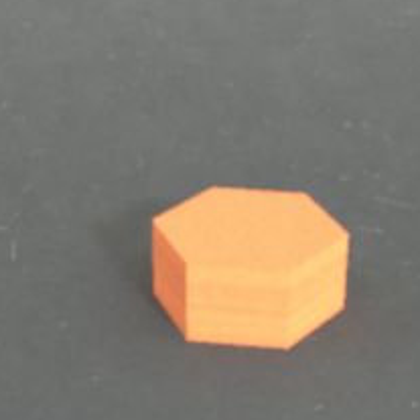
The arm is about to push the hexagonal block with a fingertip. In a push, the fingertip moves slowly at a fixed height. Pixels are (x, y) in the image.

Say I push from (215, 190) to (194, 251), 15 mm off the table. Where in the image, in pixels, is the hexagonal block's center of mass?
(248, 264)

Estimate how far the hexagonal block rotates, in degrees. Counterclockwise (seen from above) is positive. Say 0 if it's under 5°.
33
